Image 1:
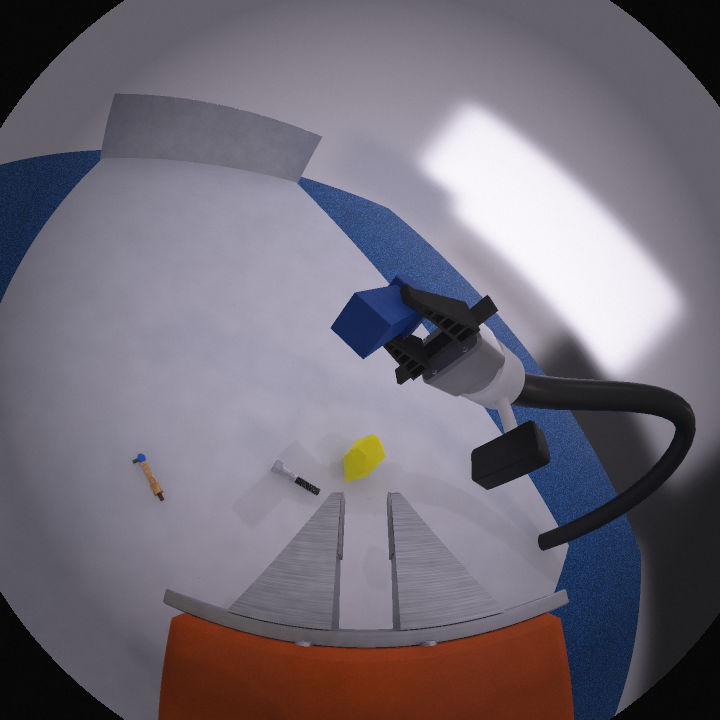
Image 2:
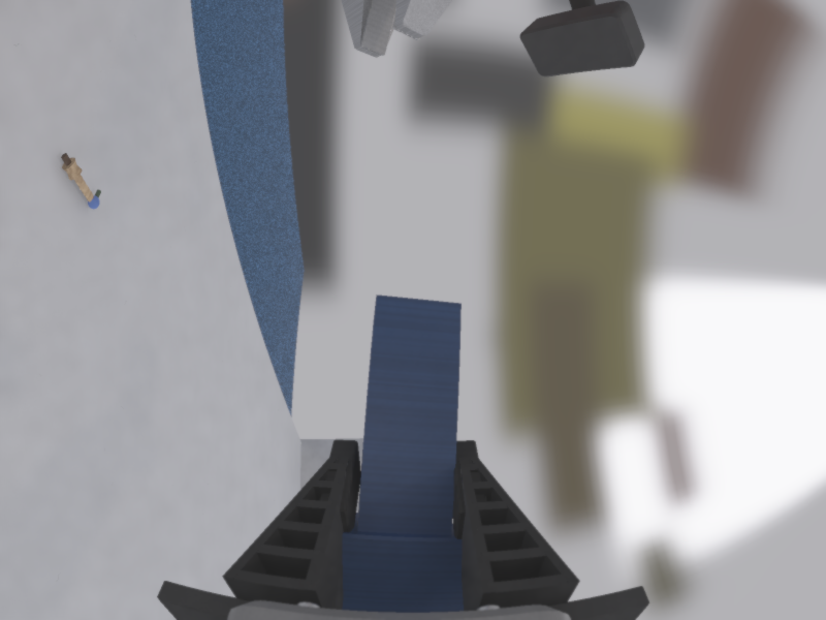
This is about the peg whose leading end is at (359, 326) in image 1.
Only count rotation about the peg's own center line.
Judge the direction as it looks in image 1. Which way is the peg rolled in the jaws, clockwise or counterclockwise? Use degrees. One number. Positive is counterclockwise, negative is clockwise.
7
